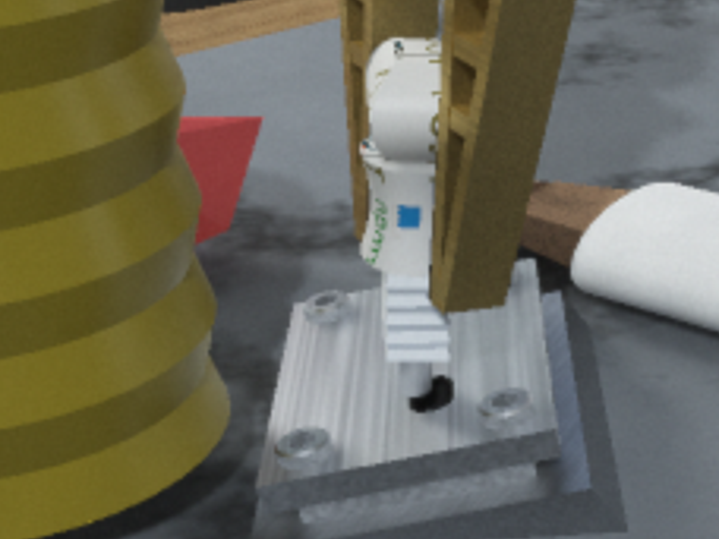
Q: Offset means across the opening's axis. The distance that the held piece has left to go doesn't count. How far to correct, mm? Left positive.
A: -2 mm

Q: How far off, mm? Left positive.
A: 2 mm

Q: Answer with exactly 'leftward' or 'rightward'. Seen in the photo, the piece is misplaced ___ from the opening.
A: leftward

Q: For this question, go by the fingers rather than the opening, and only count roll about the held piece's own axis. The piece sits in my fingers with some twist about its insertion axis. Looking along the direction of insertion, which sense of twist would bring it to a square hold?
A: Counterclockwise

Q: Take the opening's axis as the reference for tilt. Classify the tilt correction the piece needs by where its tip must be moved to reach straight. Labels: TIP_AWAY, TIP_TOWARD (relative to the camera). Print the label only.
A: TIP_TOWARD

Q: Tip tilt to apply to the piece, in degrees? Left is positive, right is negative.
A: -13°

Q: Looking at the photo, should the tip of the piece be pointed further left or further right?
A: It should be pointed further right.
